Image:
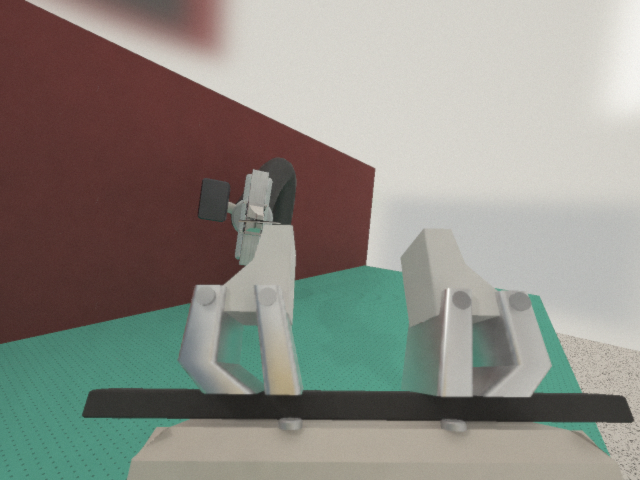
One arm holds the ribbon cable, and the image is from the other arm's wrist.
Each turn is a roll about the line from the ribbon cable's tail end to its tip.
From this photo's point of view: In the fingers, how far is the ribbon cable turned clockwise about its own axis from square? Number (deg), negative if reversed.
-6.1
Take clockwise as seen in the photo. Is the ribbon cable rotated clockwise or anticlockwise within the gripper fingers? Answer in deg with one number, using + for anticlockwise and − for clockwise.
6.1
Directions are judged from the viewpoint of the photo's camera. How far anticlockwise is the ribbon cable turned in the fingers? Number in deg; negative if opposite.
6.1
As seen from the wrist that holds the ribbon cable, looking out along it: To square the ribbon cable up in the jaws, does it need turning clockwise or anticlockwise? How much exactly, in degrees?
anticlockwise, 6.1 degrees
